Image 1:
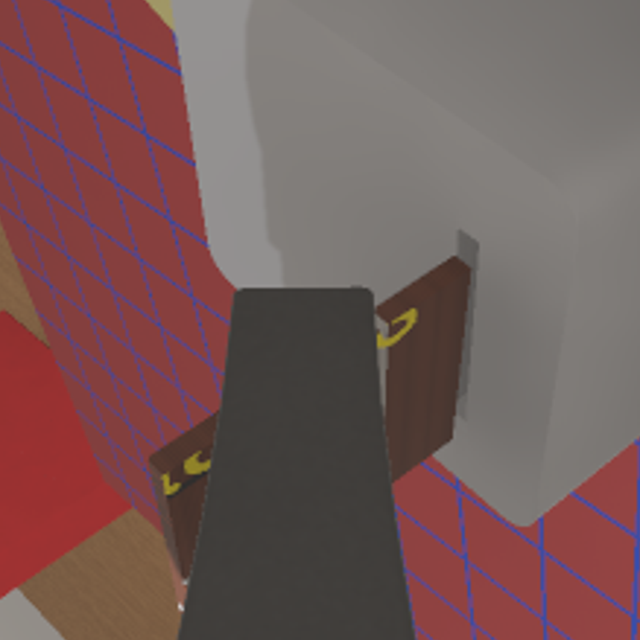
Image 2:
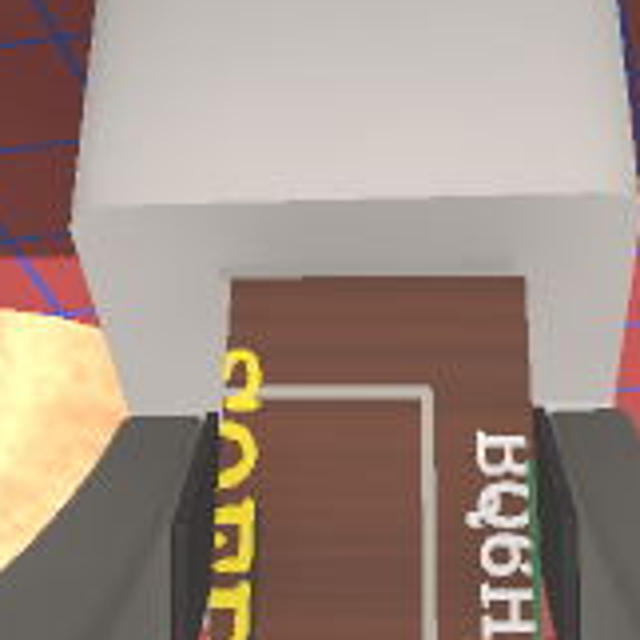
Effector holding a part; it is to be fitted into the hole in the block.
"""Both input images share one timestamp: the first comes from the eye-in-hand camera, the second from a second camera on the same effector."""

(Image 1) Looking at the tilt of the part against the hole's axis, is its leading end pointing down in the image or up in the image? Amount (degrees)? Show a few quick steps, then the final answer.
Leading end at [454, 353]
30 mm back along its center line: [191, 537]
If it were straight, that would be at [192, 541]
The difference has a component of 3.8 px up in the image
At about 12.13 px/mm, that's 3.8 / 12.13 = 0.3 mm
Its tail end leans asin(0.3 / 30) = 1° that way, so its leading end points down in the image
=> 1° down
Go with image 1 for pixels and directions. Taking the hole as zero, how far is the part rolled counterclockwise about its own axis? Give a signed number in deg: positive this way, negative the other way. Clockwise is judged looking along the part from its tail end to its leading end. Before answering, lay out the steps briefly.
Across its leading end, its midline runs from [446, 346] to [462, 360]
Matched to the hole, that would run from [446, 346] to [462, 359]
So it's rolled about 1° clockwise
=> -1
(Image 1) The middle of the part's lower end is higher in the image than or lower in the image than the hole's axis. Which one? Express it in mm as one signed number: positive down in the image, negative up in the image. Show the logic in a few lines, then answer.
Leading end at [454, 353], hole at [462, 331]
Gap along the axis ≈ 1.6 mm
Pushed straight in, it lands at [467, 344]
Its miss has a component of 13.2 px down in the image
Scale that way ≈ 10.97 px/mm
Offset = 13.2 / 10.97 = 1.2 mm
=> 1.2
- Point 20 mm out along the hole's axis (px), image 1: [293, 451]
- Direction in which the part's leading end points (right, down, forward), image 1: [0.75, -0.54, 0.38]
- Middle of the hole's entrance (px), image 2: [366, 268]
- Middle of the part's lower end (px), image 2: [378, 281]
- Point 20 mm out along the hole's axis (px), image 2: [367, 507]
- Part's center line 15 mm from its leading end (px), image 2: [377, 460]
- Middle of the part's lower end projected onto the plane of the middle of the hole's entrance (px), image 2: [378, 263]
